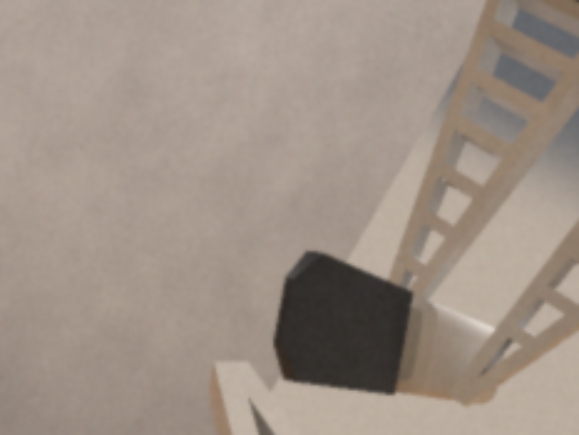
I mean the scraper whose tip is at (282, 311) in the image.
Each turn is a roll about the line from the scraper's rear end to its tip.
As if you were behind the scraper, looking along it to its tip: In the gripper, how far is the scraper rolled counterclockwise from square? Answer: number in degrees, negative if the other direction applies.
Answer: -26
